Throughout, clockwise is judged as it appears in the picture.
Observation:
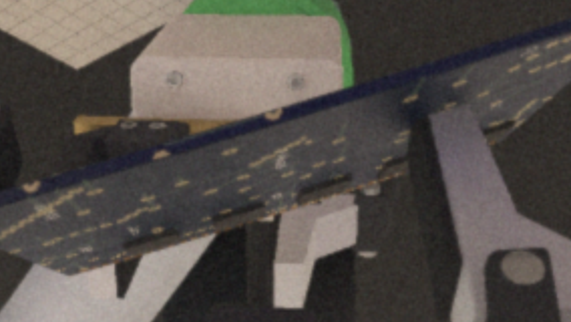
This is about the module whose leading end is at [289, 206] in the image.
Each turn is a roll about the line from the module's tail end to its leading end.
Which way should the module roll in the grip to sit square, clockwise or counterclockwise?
clockwise

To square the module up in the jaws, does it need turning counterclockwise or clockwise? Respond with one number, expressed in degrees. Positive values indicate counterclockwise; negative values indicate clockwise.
-17
